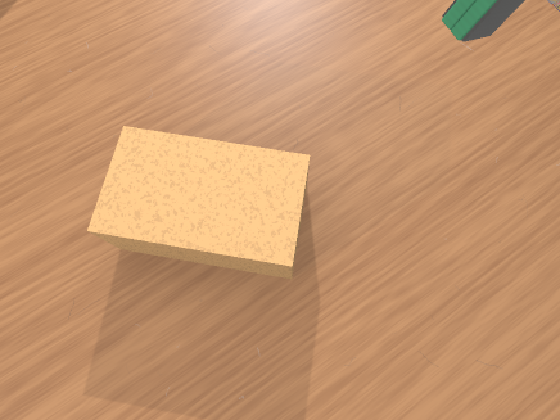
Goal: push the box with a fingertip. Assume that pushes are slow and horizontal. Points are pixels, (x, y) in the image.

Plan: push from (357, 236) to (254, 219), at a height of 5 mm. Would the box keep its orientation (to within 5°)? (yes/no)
yes
